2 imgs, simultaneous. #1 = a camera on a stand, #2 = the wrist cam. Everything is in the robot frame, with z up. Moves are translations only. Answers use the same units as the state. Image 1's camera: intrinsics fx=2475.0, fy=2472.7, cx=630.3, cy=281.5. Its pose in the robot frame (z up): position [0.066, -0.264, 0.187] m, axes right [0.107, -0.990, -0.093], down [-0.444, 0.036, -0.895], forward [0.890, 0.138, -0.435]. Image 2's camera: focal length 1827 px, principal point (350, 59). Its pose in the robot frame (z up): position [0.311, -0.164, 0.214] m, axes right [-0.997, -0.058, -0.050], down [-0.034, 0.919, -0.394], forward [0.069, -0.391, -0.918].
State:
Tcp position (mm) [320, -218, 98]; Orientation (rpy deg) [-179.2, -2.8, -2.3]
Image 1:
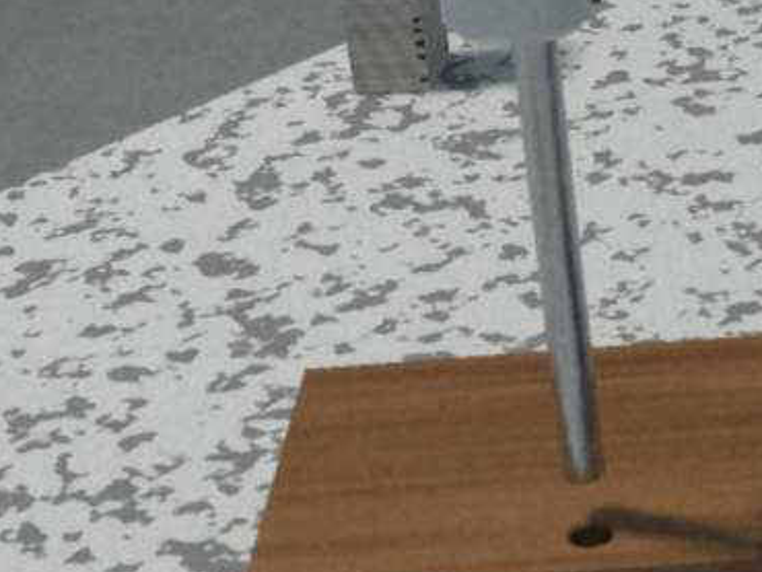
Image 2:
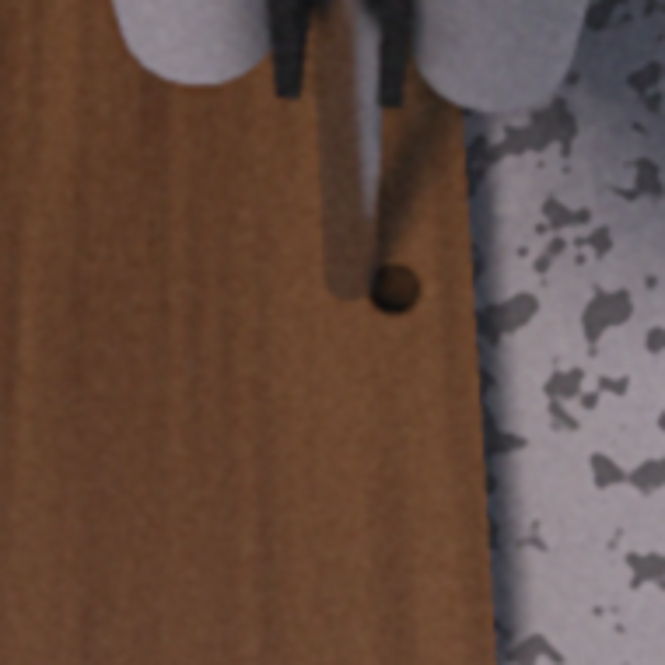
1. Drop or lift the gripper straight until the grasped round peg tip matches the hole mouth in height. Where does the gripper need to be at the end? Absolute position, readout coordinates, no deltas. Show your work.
Now at [320, -218, 98]
Move by [0, 0, -6]
x: 320 + 0 = 320
y: -218 + 0 = -218
z: 98 - 6 = 92
Answer: [320, -218, 92]
